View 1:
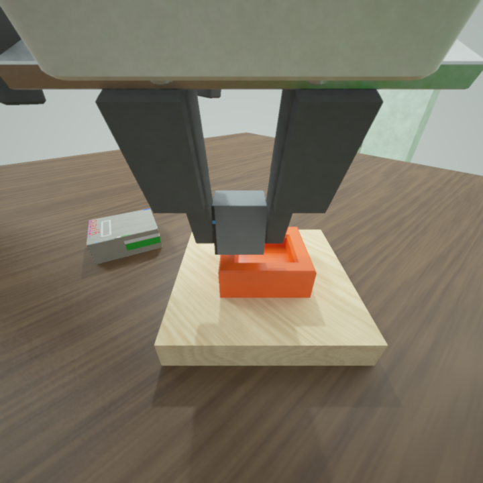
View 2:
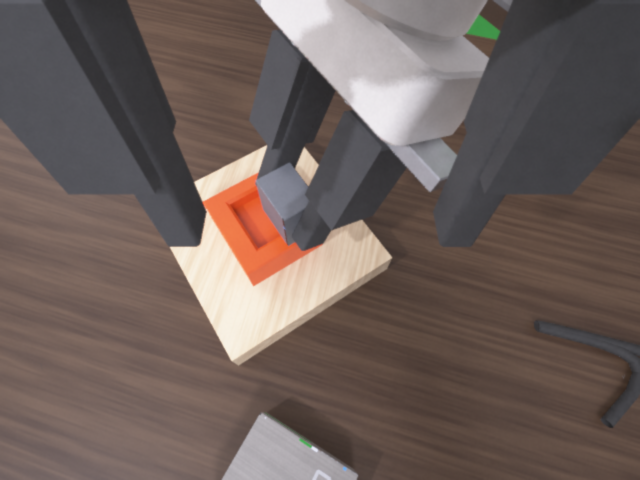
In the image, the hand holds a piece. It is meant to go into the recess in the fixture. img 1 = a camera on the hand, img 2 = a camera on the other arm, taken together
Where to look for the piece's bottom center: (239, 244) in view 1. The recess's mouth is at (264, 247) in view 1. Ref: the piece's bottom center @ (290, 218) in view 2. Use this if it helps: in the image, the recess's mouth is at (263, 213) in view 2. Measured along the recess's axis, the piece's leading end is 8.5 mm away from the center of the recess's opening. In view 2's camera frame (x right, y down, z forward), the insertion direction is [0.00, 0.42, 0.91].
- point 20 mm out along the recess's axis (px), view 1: (266, 220)
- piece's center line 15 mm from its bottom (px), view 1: (239, 222)
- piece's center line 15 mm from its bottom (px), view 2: (289, 205)
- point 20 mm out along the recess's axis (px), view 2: (259, 195)
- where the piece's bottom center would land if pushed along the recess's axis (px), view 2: (291, 225)
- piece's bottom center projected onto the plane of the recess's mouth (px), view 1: (239, 256)
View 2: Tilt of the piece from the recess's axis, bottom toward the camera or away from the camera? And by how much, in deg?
0°
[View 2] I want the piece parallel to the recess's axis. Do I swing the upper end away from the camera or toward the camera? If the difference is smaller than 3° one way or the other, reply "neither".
neither
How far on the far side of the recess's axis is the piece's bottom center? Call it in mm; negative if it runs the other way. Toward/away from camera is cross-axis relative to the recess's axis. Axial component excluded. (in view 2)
-11.8
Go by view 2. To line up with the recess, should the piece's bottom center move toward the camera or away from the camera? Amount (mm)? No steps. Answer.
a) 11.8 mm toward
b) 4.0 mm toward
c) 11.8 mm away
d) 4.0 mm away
c
